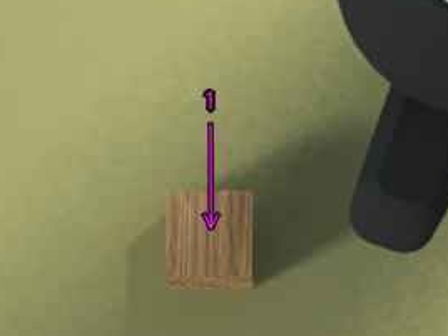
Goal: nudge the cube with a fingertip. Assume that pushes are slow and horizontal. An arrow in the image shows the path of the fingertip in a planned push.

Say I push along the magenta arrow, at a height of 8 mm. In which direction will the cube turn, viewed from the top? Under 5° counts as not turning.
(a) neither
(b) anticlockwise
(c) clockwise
a
